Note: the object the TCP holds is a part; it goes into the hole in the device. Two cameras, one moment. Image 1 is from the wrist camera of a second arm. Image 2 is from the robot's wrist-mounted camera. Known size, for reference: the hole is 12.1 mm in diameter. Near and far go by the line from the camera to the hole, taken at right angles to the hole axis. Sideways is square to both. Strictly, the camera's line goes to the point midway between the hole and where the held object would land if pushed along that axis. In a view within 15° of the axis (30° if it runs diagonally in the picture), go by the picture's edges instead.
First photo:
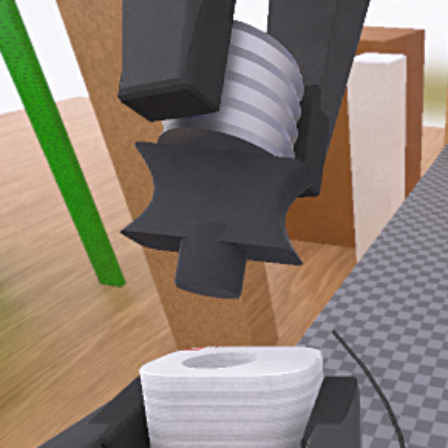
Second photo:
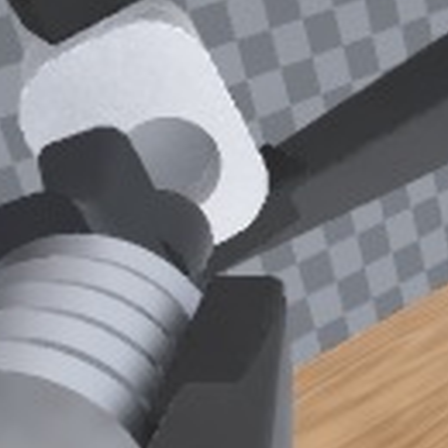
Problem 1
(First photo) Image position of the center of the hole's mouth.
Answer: (220, 359)
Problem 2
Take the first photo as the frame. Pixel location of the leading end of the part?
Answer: (208, 291)
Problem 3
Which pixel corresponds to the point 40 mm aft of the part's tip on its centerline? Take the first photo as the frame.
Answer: (241, 71)
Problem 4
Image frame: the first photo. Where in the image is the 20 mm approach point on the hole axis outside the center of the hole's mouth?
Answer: (207, 238)
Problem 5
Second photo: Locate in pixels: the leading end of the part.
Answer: (164, 233)
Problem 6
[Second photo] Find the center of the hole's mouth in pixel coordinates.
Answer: (168, 167)
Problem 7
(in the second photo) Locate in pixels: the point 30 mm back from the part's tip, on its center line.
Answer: (69, 394)
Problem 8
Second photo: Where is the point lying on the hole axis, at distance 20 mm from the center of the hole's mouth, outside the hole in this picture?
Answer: (189, 239)
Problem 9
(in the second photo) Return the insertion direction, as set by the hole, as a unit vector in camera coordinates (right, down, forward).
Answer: [-0.32, -0.41, 0.85]
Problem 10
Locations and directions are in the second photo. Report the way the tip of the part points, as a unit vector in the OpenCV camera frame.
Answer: [0.02, -0.44, 0.90]
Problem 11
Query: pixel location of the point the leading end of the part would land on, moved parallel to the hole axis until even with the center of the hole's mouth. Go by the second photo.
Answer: (154, 193)
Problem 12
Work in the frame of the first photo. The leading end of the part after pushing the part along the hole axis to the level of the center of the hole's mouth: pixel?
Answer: (215, 356)
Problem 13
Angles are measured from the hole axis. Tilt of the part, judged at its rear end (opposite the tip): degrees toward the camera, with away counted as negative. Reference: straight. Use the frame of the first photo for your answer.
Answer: -15°
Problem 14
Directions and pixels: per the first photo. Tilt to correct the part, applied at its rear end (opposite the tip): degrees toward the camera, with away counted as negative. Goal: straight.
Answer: 15°
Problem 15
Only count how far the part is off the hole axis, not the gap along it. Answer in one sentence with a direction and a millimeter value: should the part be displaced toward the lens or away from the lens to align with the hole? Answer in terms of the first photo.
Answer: It should be displaced 3 mm toward the lens.
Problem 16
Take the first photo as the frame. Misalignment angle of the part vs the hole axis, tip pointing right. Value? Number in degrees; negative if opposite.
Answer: -13
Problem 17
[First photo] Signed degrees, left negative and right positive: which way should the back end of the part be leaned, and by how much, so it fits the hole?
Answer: -13°
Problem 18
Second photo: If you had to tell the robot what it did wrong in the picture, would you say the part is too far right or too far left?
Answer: I'd say it's too far left.
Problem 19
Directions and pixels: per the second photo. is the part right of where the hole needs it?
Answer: no
